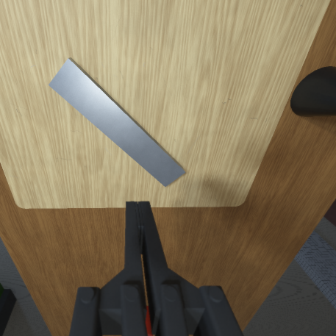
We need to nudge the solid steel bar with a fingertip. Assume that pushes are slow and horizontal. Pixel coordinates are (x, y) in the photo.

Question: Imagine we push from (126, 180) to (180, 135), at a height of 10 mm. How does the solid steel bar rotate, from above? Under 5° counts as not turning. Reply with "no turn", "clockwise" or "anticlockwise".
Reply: anticlockwise
